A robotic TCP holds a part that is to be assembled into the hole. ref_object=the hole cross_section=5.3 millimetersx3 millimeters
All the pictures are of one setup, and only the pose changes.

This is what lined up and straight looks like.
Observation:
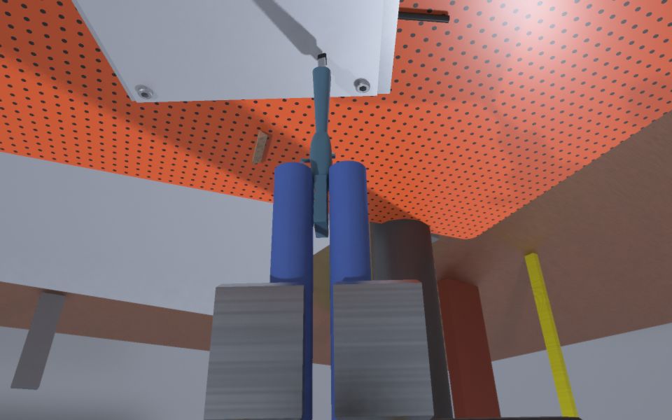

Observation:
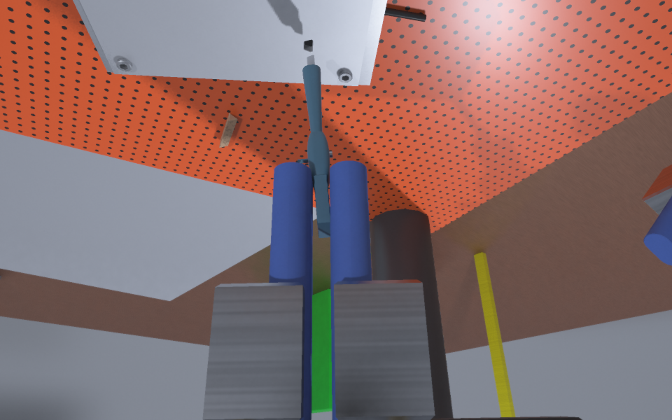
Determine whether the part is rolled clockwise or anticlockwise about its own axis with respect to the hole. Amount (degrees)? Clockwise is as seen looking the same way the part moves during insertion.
Anticlockwise, 5°
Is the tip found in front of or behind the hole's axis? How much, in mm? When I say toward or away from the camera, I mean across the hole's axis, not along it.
In front, 1 mm
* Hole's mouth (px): [308, 45]
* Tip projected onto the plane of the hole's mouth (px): [311, 44]

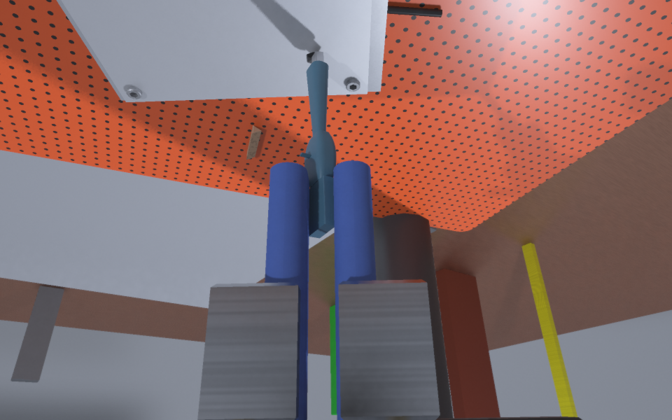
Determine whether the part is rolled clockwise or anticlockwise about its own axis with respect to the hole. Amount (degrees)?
Clockwise, 30°
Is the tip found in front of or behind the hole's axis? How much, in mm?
In front, 2 mm
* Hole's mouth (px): [311, 58]
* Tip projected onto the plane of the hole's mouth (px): [316, 52]

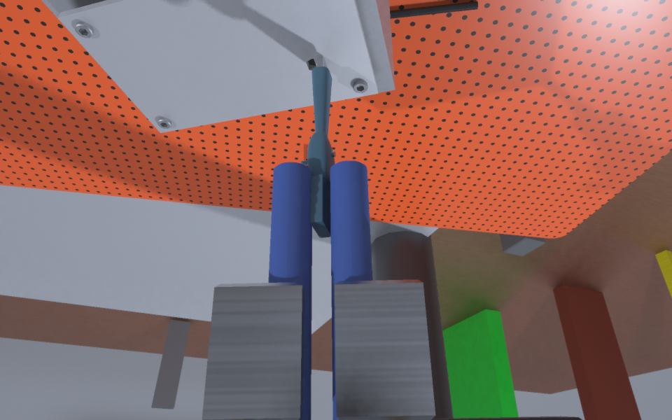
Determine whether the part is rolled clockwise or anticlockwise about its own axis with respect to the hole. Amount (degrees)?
Clockwise, 1°
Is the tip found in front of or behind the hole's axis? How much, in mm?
In front, 2 mm
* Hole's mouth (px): [311, 65]
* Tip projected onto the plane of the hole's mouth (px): [322, 62]

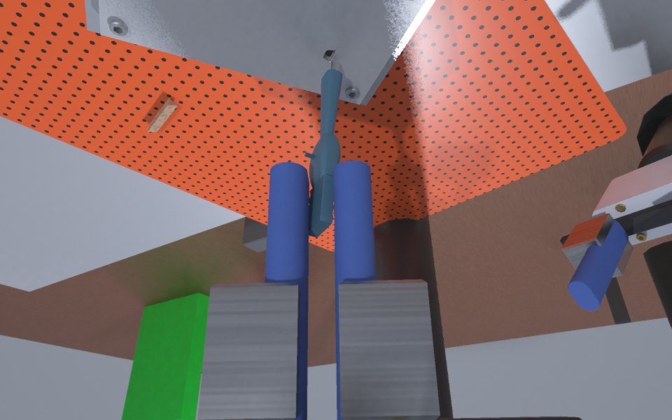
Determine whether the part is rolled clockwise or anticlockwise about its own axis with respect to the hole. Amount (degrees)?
Clockwise, 4°
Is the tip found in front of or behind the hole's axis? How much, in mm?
Behind, 3 mm
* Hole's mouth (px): [328, 55]
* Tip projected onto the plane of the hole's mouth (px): [332, 61]

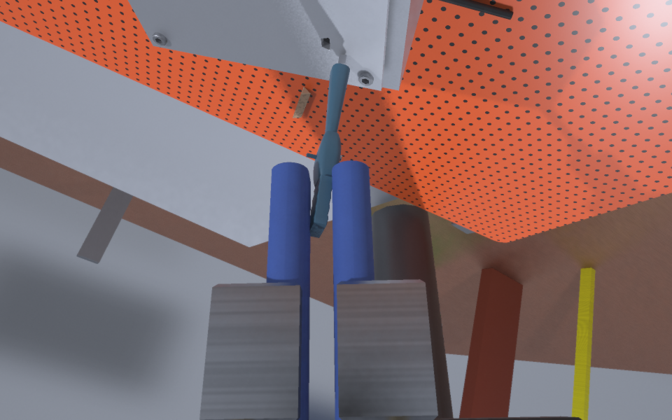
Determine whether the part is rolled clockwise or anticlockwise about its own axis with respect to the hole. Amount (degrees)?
Clockwise, 16°
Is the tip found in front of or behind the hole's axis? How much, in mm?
Behind, 3 mm
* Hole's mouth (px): [325, 43]
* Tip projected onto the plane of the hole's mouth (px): [342, 56]

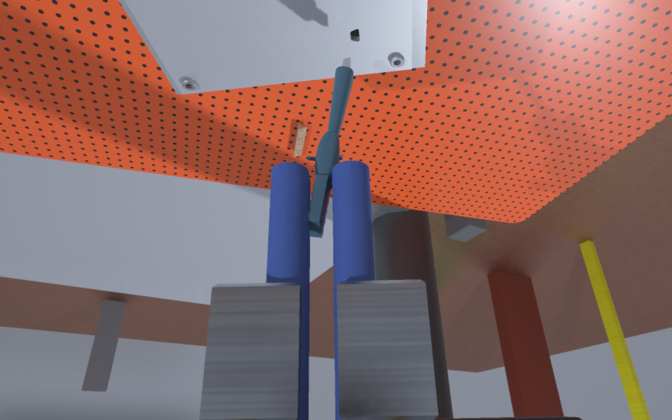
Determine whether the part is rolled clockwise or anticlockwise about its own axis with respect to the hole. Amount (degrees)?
Clockwise, 6°
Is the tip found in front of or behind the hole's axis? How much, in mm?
Behind, 2 mm
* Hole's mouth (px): [354, 35]
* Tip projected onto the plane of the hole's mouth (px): [346, 40]

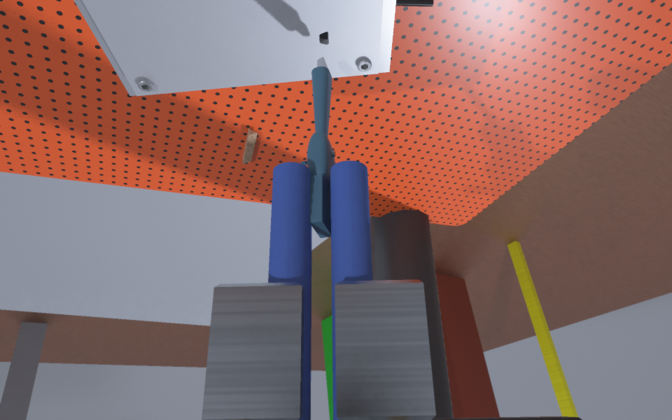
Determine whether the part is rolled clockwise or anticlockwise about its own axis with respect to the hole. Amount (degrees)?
Anticlockwise, 14°
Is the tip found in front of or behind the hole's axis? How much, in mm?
Behind, 3 mm
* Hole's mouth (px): [323, 38]
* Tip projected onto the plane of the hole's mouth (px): [320, 46]
